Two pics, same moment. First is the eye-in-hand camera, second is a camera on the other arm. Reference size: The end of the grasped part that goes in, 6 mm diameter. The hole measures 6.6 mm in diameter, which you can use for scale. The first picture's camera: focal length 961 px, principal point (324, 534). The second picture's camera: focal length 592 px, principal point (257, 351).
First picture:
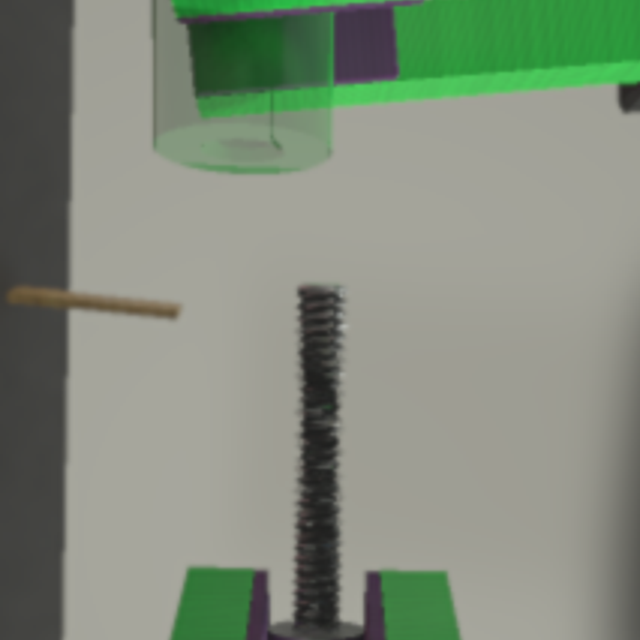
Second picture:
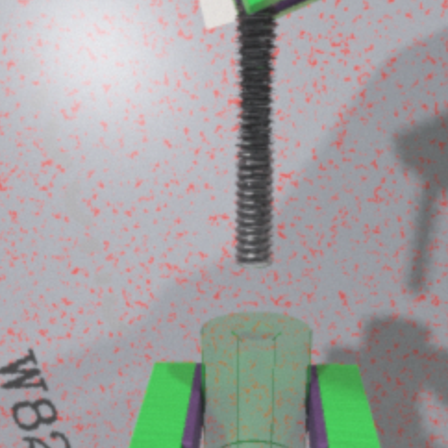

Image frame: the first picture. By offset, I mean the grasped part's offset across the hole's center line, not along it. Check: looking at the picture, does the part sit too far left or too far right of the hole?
Too far right
